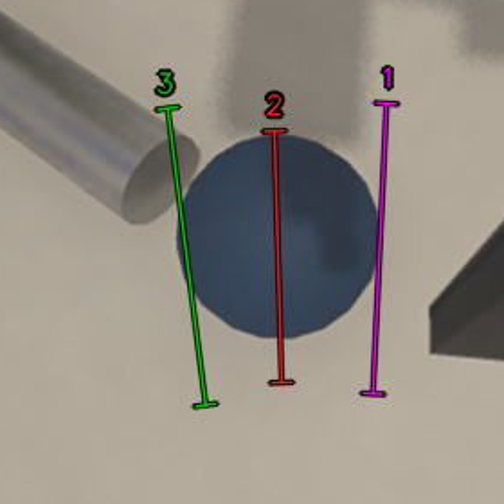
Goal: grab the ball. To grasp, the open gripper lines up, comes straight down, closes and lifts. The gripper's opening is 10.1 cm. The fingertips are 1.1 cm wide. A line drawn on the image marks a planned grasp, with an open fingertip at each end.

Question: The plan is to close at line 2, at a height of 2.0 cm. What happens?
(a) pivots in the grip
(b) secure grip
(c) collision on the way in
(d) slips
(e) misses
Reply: b
